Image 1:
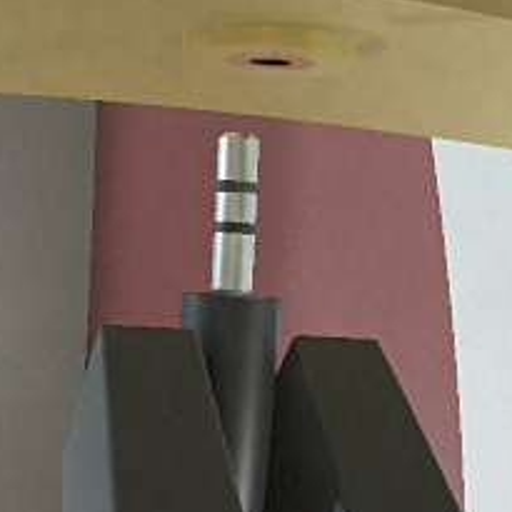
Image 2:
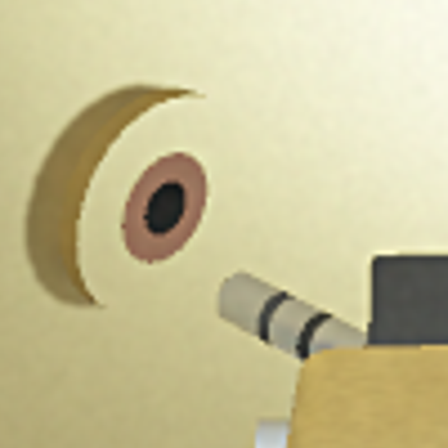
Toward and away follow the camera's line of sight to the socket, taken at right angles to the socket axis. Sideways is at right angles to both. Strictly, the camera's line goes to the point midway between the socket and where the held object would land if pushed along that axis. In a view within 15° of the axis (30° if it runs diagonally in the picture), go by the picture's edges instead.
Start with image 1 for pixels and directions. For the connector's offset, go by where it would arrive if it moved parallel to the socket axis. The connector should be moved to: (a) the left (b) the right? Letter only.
b

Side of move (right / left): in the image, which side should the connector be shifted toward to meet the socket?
Right

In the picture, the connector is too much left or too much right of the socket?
Too much left

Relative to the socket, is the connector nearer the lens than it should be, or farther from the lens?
Nearer

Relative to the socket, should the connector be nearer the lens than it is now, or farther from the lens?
Farther

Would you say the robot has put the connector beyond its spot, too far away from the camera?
No
